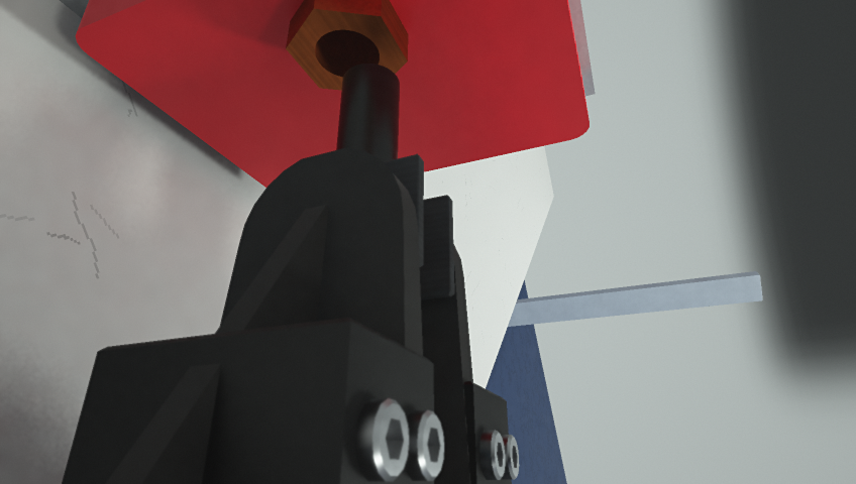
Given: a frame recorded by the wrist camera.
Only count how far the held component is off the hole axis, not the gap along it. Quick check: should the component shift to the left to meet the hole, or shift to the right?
It should shift to the left.

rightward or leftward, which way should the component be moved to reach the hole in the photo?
leftward

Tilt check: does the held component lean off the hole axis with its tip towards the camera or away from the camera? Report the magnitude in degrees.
0°

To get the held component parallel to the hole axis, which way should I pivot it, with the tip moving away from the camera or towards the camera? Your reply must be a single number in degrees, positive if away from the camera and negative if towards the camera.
0

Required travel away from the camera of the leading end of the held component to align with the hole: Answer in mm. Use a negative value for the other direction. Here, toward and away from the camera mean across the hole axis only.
-0.5

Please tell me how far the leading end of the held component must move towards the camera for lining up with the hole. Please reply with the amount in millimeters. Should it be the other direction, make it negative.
0.5

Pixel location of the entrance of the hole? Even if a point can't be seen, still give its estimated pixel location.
(347, 55)

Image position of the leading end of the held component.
(371, 84)

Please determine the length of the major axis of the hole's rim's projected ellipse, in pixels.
65 px

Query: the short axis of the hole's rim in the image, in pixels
47 px

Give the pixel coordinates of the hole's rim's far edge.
(346, 77)

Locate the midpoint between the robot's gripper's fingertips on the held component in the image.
(364, 192)

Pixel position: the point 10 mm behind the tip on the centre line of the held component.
(368, 135)

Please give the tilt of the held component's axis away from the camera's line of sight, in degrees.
48°

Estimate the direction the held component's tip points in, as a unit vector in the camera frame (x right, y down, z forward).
[0.00, -0.91, 0.42]

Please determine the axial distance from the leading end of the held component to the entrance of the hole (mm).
5.0 mm

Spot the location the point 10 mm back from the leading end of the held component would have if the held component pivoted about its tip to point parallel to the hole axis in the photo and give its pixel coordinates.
(368, 135)

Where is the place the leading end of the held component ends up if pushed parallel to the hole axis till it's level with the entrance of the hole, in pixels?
(372, 60)

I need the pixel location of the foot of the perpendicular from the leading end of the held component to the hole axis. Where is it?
(345, 79)
